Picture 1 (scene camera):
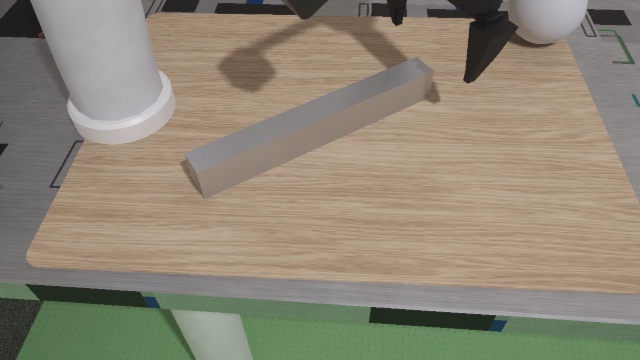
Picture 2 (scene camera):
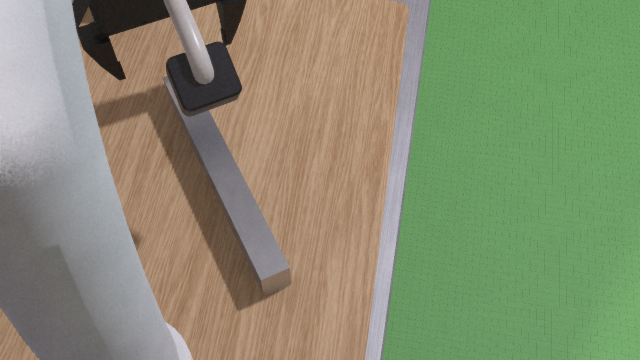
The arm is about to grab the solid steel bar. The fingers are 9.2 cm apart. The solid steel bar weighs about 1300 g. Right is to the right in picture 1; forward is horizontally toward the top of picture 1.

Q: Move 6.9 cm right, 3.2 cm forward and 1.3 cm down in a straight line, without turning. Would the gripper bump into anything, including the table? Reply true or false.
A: false
